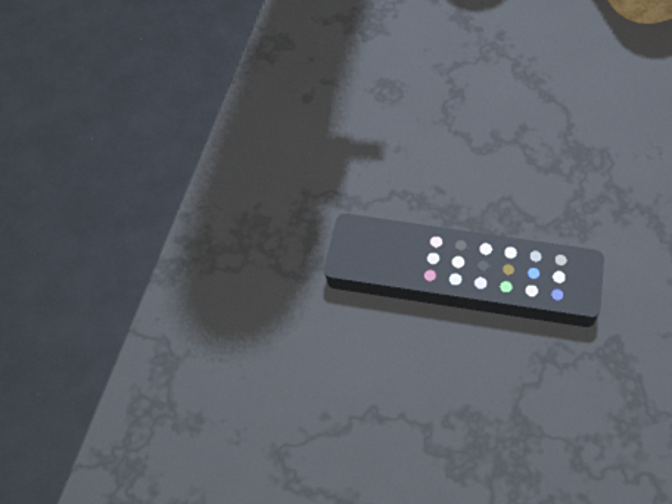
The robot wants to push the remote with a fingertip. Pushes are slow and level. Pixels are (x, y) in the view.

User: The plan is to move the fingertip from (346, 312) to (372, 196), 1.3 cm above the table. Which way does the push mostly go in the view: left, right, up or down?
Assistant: up

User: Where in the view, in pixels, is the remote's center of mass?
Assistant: (464, 269)

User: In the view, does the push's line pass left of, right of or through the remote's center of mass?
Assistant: Left of it

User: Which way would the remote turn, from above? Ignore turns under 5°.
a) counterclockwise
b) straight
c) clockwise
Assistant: c
